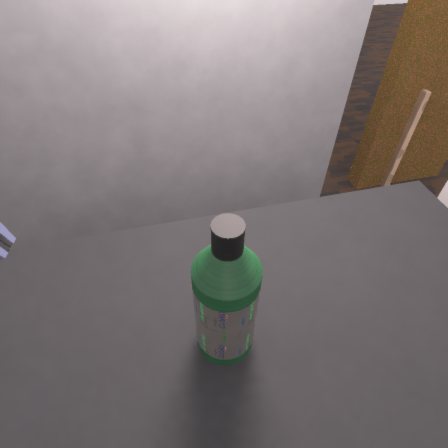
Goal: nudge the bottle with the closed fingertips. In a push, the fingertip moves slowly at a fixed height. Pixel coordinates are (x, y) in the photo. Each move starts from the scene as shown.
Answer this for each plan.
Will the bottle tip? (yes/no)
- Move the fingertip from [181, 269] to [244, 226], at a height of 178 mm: yes
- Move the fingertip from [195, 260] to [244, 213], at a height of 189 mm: yes
